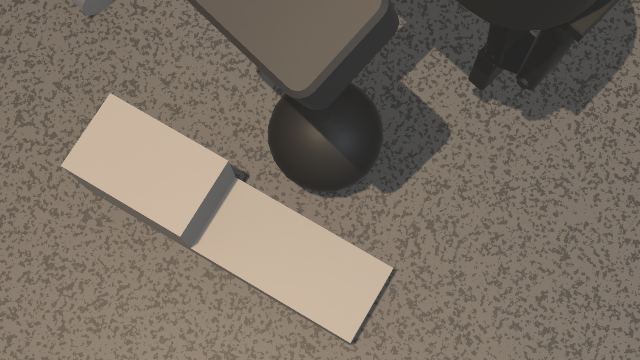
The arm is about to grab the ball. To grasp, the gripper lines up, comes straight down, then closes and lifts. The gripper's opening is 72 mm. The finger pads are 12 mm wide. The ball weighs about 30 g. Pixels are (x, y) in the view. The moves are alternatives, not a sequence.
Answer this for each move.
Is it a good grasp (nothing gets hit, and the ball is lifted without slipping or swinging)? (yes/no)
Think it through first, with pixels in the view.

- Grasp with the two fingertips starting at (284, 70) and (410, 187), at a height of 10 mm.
Way in: clear.
The fingers overlap it by 35 mm from their tips.
Width at the pads: 44 mm
Once gripped, the pads press on it about 10° from head-on.
Weight: about 30 g
Center of mass: (325, 134), 11 mm horizontally from the middle of where it's gripped
The pads can hold that.
Answer: yes

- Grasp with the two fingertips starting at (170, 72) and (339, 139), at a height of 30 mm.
Way in: a finger hits the ball at (342, 125).
Answer: no

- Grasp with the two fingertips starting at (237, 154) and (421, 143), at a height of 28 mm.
Way in: a finger hits the stepped block at (215, 166).
Answer: no

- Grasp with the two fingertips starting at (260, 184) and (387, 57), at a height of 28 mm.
Way in: clear.
The fingers overlap it by 18 mm from their tips.
Width at the pads: 43 mm
Once gripped, the pads press on it about 10° from head-on.
Weight: about 30 g
Center of mass: (325, 134), 3 mm horizontally from the middle of where it's gripped
The pads can hold that.
Answer: yes

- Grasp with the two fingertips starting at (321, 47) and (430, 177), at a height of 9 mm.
Way in: clear.
The fingers overlap it by 27 mm from their tips.
They only catch its edge, so the first finger pushes it aside.
Answer: no
